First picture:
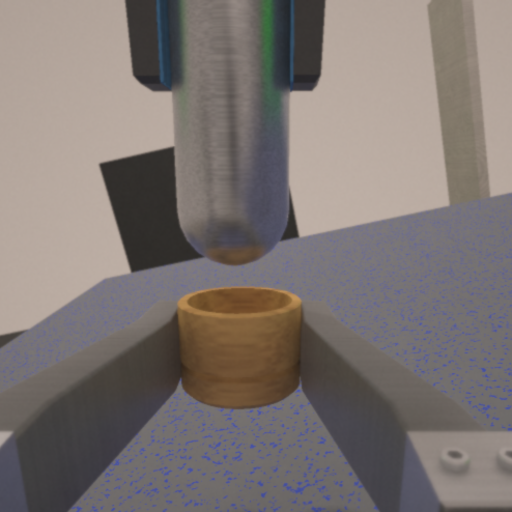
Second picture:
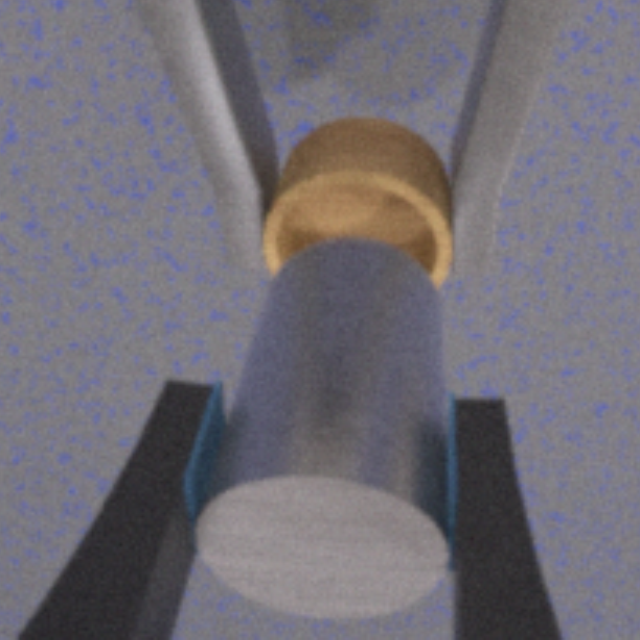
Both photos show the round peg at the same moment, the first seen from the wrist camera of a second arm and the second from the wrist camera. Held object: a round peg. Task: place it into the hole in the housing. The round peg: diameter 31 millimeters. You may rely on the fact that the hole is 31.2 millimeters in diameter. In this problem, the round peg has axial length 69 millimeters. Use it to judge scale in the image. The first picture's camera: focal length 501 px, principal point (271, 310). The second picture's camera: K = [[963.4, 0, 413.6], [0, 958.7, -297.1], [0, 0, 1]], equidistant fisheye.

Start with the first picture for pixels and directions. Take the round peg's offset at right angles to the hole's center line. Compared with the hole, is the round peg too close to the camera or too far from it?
Too close
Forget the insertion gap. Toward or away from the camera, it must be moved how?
Away from the camera
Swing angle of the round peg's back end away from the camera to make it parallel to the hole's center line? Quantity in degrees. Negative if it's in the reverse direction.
0
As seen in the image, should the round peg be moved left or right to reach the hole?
Right
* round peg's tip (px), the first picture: (234, 263)
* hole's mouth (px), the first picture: (239, 299)
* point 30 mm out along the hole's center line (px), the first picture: (238, 196)
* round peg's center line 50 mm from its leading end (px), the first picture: (231, 75)
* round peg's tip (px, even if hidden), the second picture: (358, 274)
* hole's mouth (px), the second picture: (356, 250)
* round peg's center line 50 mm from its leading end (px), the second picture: (333, 457)
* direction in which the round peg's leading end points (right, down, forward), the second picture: [0.02, 0.00, 1.00]
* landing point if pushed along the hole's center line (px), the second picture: (362, 243)
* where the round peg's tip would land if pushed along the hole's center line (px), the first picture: (235, 301)
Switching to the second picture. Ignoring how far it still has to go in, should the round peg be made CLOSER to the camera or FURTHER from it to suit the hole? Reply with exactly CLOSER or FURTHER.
FURTHER
